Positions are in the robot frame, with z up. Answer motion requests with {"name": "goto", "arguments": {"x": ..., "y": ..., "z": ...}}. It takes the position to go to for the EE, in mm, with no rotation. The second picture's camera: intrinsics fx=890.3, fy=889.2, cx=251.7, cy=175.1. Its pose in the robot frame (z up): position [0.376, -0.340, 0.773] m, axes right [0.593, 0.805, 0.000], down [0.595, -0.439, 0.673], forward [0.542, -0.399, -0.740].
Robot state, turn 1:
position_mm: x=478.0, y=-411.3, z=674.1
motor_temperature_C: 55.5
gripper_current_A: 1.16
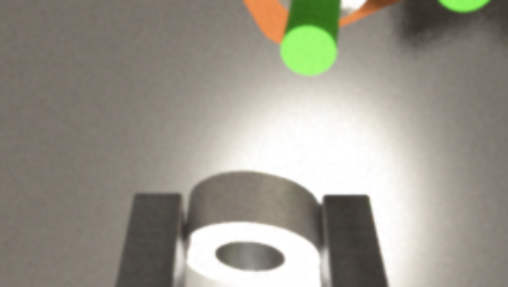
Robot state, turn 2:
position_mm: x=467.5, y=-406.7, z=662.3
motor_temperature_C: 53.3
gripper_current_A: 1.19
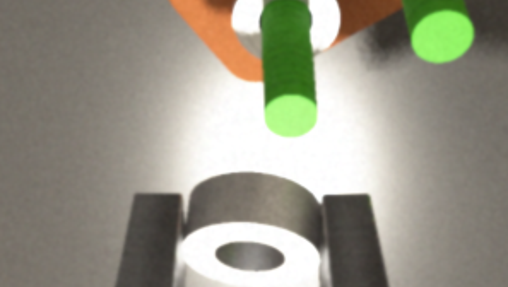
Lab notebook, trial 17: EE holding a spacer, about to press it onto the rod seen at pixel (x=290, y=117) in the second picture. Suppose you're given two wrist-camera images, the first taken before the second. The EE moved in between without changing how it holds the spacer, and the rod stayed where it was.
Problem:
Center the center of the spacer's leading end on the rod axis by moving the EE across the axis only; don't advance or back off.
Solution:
{"name": "goto", "arguments": {"x": 470.2, "y": -399.8, "z": 662.3}}

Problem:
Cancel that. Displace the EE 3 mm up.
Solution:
{"name": "goto", "arguments": {"x": 467.5, "y": -406.7, "z": 665.3}}
